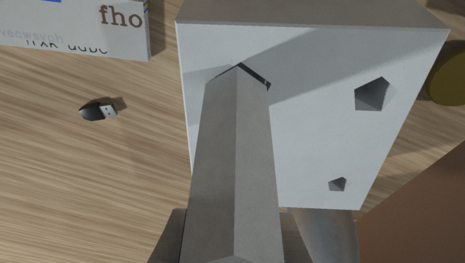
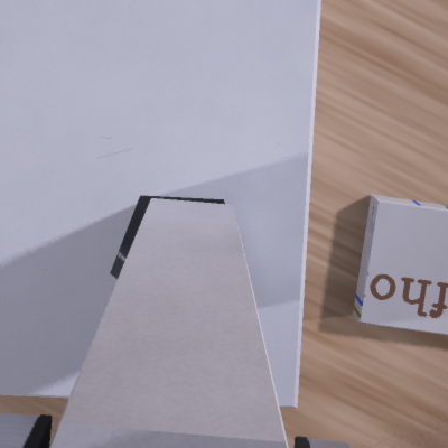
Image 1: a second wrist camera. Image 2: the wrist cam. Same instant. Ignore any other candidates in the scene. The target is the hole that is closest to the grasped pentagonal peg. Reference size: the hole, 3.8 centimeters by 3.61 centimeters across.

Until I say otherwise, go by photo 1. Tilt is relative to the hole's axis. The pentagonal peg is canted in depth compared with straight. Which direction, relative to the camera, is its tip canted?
Toward the camera
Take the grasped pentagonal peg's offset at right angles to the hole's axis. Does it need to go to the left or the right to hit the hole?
right
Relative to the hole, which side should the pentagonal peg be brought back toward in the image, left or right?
Right
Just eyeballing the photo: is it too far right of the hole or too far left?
It's too far left.
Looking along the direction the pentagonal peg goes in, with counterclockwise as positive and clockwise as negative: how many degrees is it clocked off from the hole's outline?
-2°
